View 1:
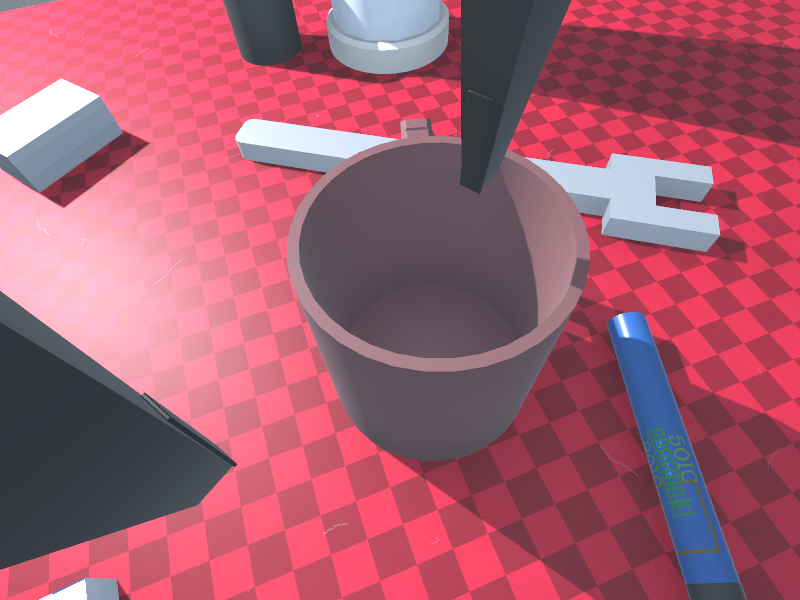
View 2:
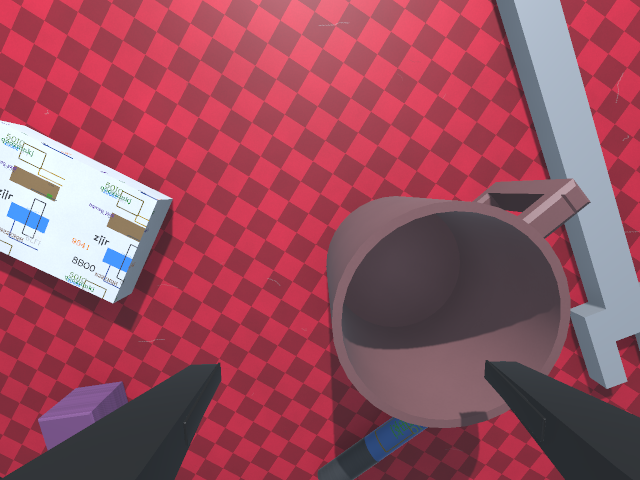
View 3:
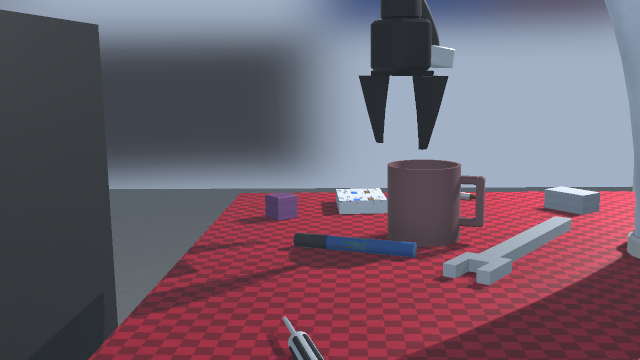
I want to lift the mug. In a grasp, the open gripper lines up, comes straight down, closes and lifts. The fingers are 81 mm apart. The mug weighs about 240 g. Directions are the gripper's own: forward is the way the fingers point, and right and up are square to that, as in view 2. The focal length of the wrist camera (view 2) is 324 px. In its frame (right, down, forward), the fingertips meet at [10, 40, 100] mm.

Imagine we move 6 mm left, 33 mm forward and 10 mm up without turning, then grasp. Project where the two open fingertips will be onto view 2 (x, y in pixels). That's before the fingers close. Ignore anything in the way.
[229, 304] and [429, 302]

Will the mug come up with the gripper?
Yes.

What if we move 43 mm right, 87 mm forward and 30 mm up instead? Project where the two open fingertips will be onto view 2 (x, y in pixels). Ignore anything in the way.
[341, 235] and [486, 234]
